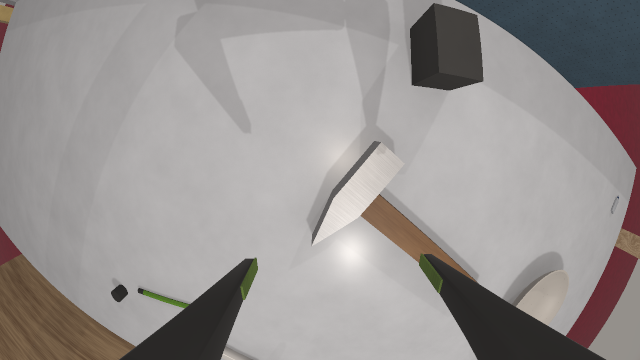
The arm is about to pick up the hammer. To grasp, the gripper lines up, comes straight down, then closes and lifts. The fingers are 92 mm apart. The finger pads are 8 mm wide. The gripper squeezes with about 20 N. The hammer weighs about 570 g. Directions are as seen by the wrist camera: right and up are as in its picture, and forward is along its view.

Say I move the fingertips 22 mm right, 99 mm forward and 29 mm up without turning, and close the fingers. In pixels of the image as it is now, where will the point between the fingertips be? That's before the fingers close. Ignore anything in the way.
[355, 198]

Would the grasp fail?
No

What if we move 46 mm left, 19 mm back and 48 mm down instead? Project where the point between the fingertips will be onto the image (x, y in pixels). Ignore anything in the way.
[257, 351]

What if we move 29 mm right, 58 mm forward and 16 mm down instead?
[369, 258]

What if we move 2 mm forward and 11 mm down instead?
[339, 281]

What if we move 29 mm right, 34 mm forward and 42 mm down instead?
[375, 301]

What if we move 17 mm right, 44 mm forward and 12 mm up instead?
[359, 227]

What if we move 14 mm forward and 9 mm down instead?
[338, 270]

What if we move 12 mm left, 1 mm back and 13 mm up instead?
[317, 242]

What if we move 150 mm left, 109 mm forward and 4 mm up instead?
[190, 219]
